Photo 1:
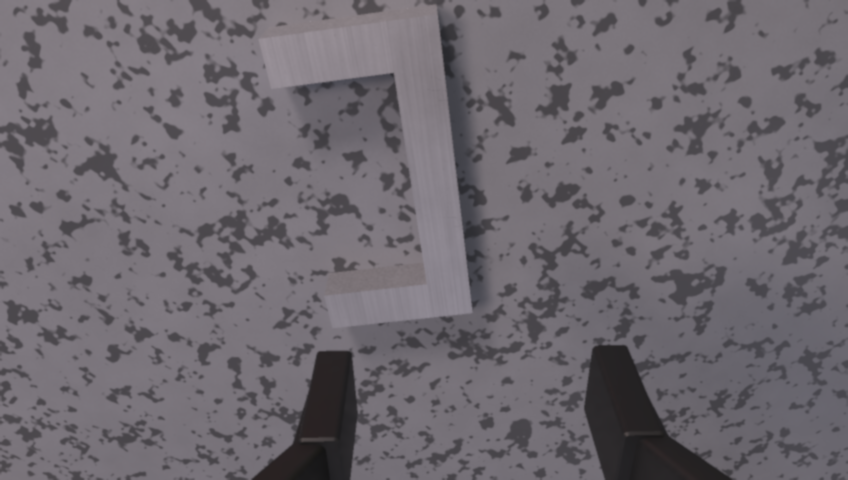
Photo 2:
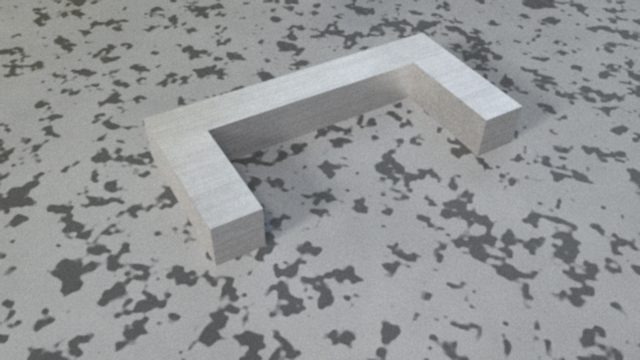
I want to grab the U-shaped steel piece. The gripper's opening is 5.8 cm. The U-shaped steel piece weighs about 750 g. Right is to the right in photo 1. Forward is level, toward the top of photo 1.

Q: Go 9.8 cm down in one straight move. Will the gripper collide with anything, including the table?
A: No
